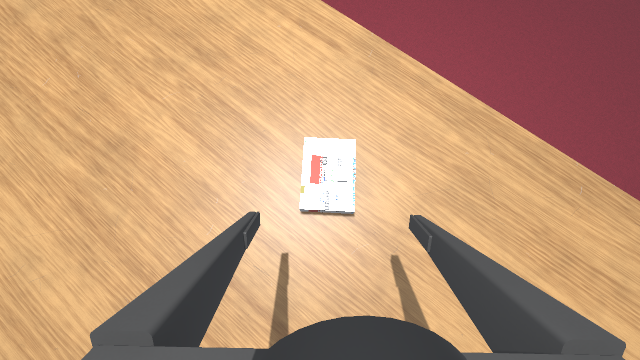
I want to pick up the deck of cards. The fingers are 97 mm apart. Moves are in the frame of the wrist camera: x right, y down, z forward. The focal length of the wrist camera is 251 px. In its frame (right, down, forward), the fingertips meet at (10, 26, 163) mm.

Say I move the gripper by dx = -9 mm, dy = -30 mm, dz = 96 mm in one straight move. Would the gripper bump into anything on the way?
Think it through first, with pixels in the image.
Path of the gripper's tip: (334, 219) to (320, 176)
Height above the table: 112 mm to 27 mm
Nothing is in the way.
Answer: No

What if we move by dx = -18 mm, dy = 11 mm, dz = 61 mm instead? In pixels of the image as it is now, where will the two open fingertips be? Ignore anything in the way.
(256, 220) and (365, 222)

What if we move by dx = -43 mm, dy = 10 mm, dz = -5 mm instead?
(189, 235) and (343, 238)

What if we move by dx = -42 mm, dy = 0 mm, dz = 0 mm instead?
(195, 218) and (344, 221)

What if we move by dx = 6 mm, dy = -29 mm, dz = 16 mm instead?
(274, 175) and (410, 177)

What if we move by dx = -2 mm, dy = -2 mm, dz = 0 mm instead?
(257, 215) and (406, 218)

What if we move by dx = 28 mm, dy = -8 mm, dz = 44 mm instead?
(307, 200) and (424, 203)

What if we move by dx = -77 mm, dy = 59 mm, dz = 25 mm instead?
(165, 292) and (294, 294)

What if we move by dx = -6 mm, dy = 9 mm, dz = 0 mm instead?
(250, 232) and (399, 235)
